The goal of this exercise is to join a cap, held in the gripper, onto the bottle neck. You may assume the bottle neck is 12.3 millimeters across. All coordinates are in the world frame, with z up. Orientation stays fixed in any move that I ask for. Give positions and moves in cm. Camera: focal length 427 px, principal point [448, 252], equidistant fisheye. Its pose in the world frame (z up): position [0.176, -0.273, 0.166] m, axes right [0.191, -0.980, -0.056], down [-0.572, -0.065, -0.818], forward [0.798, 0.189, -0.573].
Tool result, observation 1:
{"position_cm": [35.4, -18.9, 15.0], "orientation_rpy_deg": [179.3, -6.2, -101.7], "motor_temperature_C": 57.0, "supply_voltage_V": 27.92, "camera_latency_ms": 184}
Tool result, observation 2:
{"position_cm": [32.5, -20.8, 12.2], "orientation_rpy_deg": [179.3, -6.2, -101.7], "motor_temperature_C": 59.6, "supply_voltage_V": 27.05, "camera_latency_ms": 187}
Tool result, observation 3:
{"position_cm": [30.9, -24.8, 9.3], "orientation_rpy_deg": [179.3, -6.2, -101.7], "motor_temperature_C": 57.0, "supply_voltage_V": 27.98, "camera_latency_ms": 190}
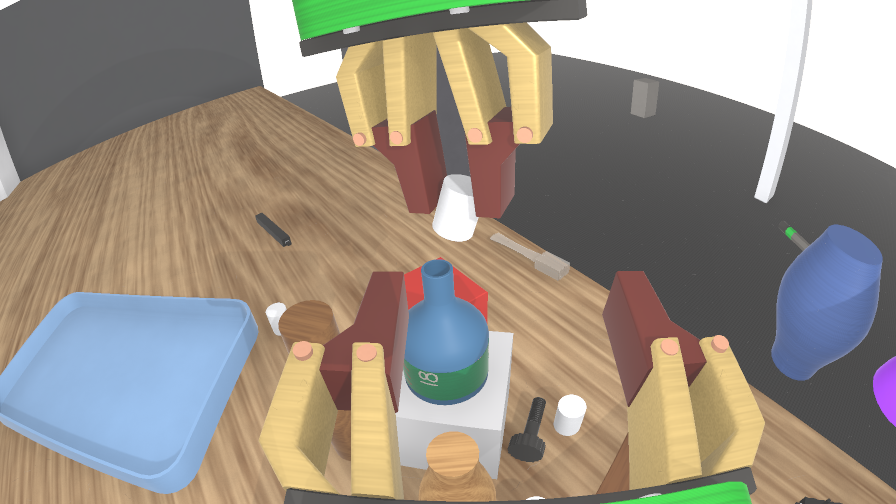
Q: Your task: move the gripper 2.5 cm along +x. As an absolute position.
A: [33.4, -24.8, 9.3]
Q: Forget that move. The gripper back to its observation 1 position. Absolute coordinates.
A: [35.4, -18.9, 15.0]
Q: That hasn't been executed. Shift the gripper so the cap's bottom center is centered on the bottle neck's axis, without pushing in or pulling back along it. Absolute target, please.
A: [30.3, -24.2, 9.3]
